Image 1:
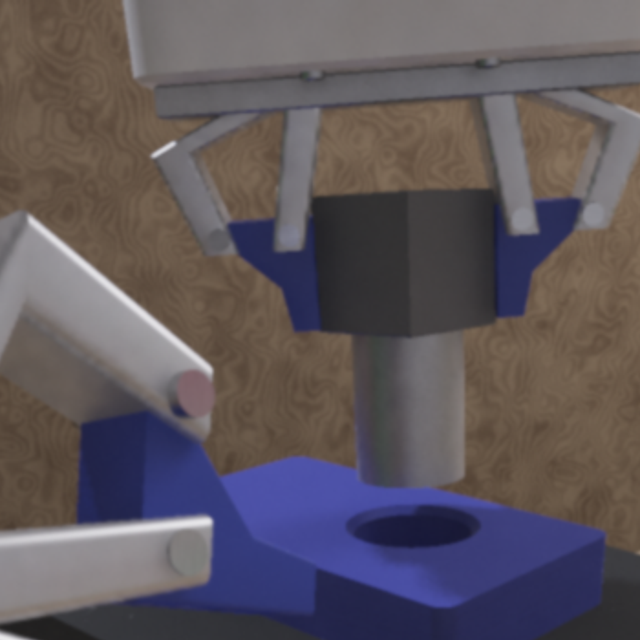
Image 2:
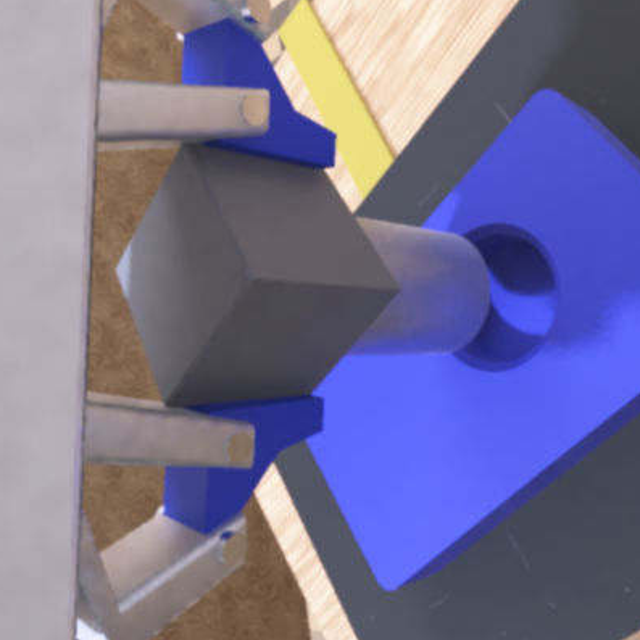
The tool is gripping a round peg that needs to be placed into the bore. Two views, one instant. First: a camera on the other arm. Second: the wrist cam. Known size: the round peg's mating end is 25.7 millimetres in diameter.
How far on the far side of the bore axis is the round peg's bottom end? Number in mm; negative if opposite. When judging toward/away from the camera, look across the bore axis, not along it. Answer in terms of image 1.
6.2

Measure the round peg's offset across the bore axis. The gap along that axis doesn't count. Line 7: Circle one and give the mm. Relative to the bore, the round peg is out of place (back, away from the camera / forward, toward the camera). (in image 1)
Back, away from the camera, 6.2 mm

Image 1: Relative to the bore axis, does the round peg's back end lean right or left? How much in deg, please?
1° left

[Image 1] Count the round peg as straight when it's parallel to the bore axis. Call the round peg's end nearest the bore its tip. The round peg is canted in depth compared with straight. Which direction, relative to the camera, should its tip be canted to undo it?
Away from the camera
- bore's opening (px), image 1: [412, 524]
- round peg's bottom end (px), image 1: [410, 475]
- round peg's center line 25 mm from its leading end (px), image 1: [408, 368]
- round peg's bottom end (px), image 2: [440, 293]
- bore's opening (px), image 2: [491, 297]
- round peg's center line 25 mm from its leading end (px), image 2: [354, 286]
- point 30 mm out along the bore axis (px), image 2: [404, 287]
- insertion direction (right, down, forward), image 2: [0.67, 0.07, 0.74]
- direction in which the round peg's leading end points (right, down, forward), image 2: [0.71, 0.05, 0.70]
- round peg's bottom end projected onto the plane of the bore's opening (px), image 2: [467, 296]
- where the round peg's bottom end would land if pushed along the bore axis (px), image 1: [410, 516]

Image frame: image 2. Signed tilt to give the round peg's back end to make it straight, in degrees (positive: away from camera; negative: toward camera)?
-3°

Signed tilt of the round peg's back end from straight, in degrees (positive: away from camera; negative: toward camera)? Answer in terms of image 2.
+3°
